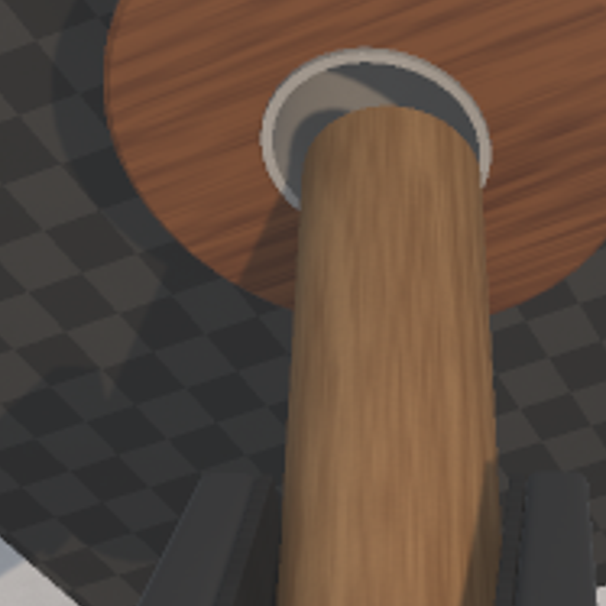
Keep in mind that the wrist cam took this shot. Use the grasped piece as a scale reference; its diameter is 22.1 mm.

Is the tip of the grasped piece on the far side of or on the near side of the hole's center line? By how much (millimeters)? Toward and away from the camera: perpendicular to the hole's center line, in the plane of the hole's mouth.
Far side, 2.3 mm
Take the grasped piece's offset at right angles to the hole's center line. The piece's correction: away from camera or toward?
Toward the camera.
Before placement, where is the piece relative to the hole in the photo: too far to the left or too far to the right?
It's too far to the right.
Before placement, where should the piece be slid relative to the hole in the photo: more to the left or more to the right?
It should be slid more to the left.
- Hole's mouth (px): (377, 151)
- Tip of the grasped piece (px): (392, 181)
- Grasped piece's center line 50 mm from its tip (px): (392, 456)
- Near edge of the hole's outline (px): (383, 63)
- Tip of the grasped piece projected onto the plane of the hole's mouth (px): (393, 168)
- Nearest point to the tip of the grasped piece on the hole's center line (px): (376, 164)
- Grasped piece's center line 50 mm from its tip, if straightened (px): (373, 461)
